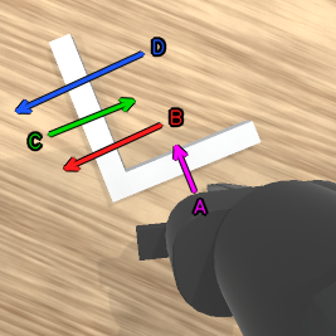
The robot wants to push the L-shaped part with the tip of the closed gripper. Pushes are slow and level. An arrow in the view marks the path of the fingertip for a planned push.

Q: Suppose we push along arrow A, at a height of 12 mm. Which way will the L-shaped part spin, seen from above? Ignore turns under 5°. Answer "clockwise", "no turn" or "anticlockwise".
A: anticlockwise
